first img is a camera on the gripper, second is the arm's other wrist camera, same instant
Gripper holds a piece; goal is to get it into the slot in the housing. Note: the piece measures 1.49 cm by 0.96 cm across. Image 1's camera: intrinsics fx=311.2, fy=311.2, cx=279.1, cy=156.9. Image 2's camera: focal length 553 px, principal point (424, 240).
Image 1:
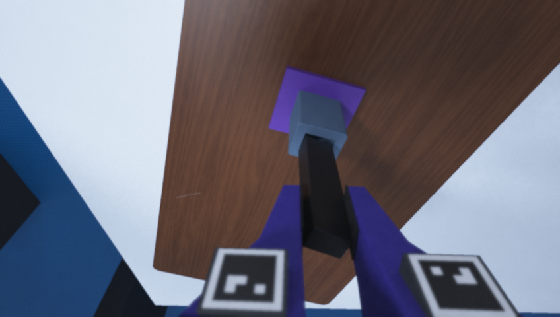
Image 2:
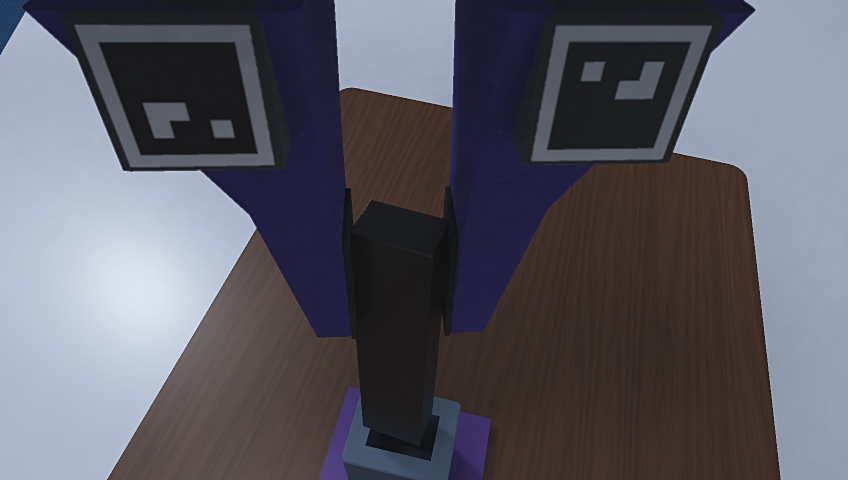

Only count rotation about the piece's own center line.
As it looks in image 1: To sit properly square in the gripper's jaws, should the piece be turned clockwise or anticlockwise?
anticlockwise
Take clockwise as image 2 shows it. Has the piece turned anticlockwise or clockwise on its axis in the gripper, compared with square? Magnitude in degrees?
clockwise, 23°
